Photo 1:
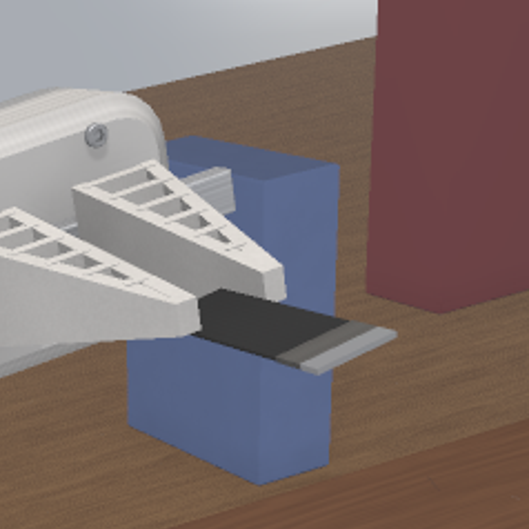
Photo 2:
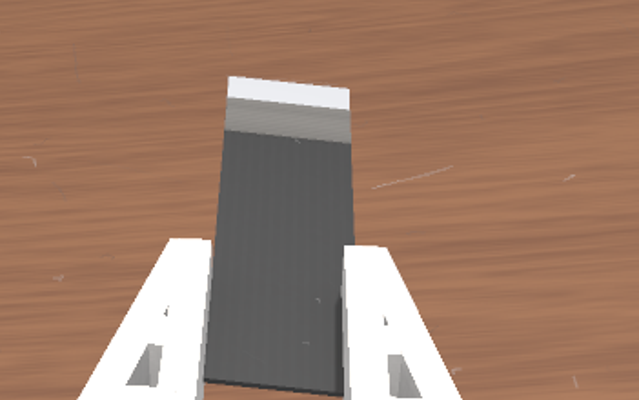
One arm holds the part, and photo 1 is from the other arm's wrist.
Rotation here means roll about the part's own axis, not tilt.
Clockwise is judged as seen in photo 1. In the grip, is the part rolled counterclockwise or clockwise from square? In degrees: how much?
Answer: counterclockwise, 5°
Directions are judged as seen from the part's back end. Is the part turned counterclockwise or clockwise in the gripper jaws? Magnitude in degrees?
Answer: clockwise, 5°
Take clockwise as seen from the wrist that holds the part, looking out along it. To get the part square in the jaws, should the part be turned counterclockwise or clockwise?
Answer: counterclockwise
